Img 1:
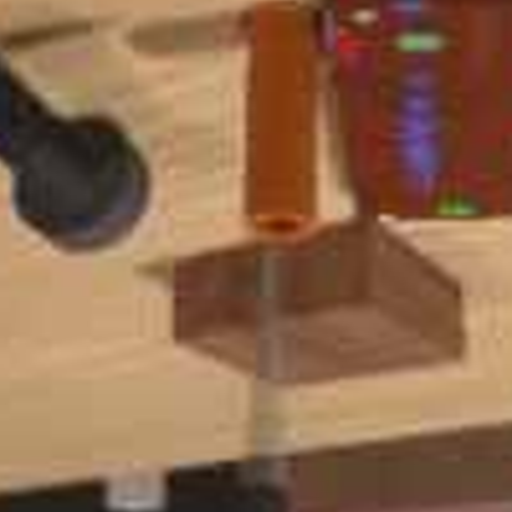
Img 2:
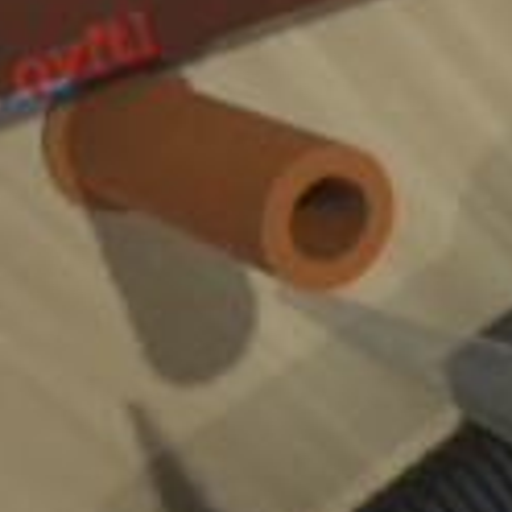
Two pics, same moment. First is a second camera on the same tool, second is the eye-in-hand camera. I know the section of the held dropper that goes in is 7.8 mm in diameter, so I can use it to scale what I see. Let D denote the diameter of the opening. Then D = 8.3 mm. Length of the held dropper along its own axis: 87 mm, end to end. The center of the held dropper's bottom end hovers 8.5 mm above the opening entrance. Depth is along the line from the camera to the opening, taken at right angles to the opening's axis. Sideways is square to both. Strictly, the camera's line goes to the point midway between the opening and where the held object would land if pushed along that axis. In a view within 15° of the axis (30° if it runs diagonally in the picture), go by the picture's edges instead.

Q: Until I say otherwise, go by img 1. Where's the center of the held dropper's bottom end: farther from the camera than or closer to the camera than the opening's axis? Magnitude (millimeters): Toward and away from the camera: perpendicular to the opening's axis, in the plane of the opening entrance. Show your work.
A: Img 1: leading end at (268, 249), opening at (280, 226)
Img 2: leading end at (282, 291), opening at (329, 218)
Let g be the gap along the axis, d the offset away from img 1's camera, and s the offset to the right in img 1
s ≈ -2.0 mm
In img 1 it looks 4.2 mm out along the axis: 0.92 g + 0.39 d = 4.2
In img 2 it looks 7.2 mm across the axis (down is positive): -0.57 d - 0.82 s = 7.2
Solving: g = 8.7 mm, d = -9.8 mm
Answer: 9.8 mm closer

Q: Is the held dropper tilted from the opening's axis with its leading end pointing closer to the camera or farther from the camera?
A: closer
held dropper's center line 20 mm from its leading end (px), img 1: (267, 358)
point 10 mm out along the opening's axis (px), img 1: (279, 276)
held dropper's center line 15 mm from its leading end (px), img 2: (382, 335)
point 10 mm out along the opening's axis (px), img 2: (387, 242)
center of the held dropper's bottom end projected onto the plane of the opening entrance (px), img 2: (235, 268)
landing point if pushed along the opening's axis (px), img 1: (269, 206)

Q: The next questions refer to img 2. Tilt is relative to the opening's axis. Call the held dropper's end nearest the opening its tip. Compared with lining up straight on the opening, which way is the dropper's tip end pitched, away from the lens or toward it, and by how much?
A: Toward the lens, 2°
